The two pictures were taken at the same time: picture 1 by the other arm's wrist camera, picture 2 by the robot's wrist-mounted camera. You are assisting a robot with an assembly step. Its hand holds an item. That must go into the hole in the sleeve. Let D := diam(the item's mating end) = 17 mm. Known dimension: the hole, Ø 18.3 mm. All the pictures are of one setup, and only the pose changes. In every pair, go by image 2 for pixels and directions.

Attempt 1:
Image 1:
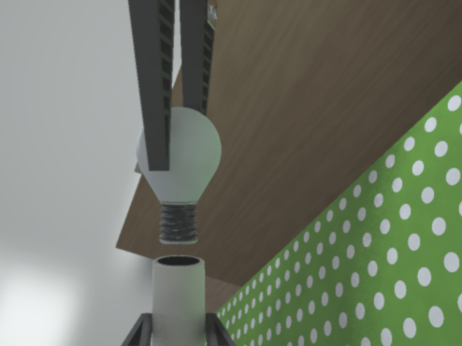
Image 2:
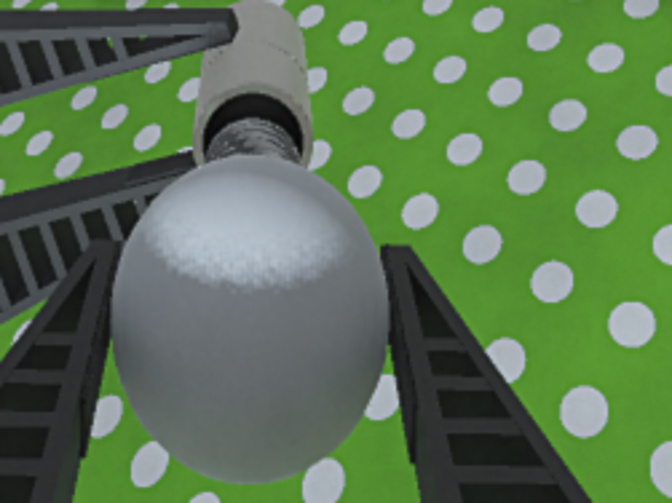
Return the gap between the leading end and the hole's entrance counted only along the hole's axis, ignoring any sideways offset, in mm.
8

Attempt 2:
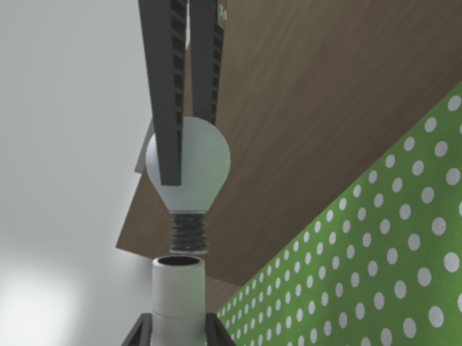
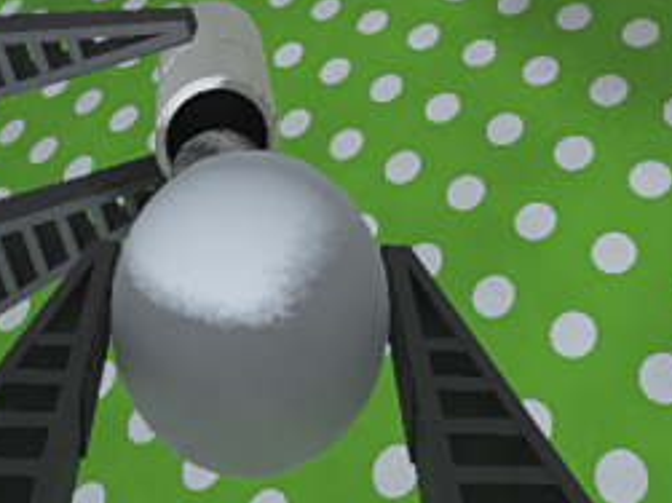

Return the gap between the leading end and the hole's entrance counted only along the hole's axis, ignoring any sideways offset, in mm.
4

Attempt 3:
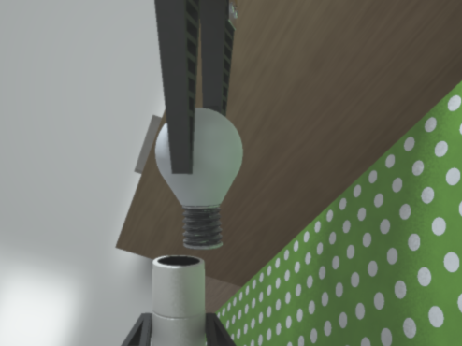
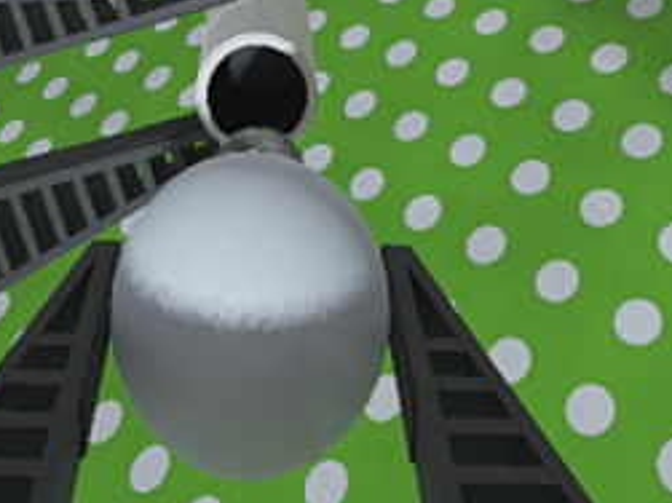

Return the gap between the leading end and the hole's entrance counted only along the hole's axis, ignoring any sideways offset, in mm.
7

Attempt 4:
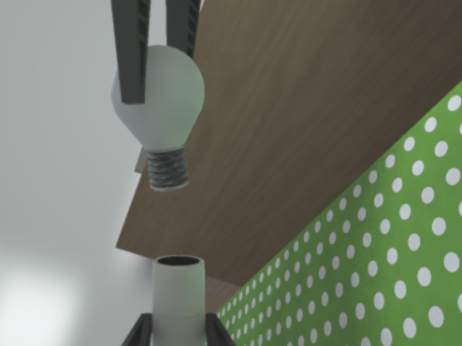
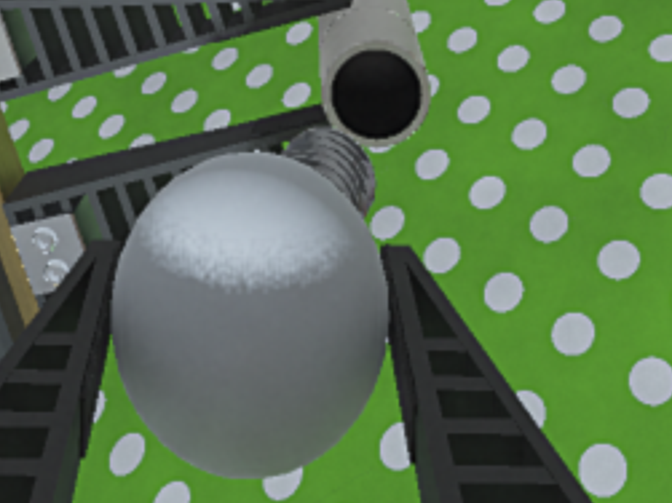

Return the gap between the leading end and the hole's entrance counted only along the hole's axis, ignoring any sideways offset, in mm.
32
